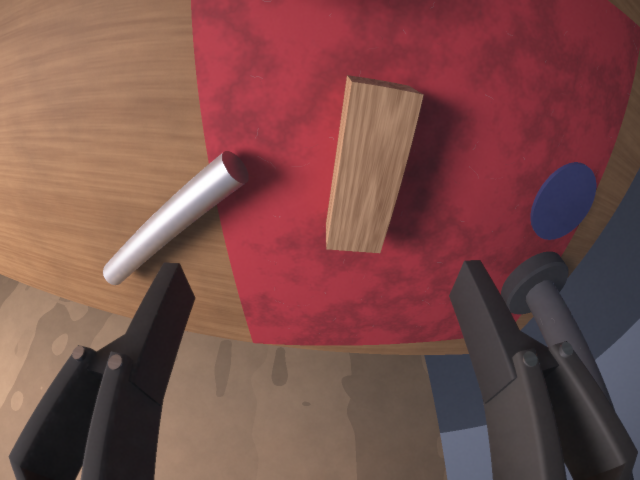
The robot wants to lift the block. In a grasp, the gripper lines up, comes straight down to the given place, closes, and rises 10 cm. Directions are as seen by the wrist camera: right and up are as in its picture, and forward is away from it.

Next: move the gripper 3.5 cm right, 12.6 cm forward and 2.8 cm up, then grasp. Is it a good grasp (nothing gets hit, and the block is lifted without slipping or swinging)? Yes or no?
Yes
